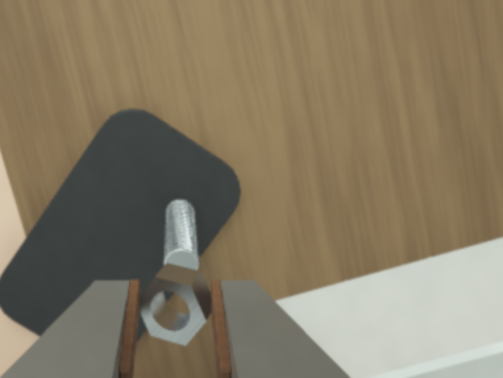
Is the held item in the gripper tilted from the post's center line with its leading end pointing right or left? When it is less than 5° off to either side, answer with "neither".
Right

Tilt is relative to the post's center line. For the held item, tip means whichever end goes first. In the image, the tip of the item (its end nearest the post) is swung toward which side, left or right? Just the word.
right

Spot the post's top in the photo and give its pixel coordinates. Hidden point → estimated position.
(181, 265)

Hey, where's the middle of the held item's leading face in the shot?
(182, 294)

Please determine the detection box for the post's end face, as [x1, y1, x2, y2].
[164, 249, 198, 280]

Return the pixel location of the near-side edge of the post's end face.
(180, 249)

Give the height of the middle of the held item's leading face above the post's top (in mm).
13.1

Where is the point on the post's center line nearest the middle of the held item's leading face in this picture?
(181, 294)

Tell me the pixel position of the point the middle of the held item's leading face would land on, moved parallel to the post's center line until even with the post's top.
(181, 265)

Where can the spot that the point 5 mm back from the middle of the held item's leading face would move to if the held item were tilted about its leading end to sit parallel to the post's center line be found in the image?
(182, 307)
